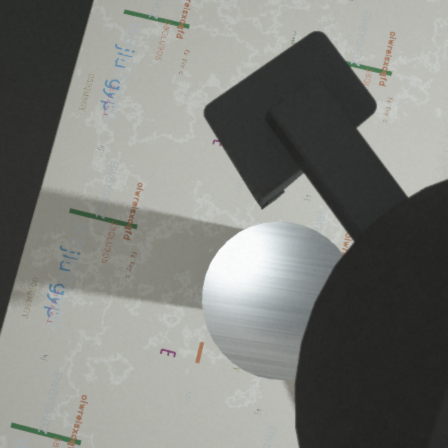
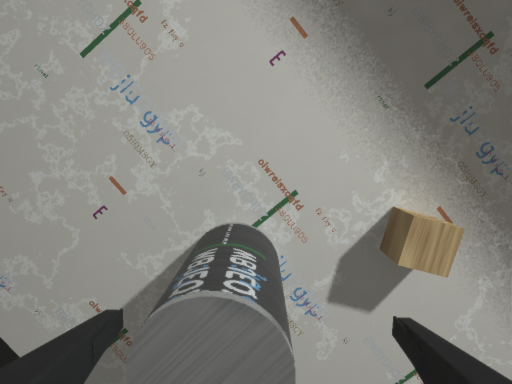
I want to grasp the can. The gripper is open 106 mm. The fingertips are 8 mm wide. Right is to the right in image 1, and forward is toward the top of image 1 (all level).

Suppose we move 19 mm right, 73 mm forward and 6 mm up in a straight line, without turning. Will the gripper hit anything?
No.
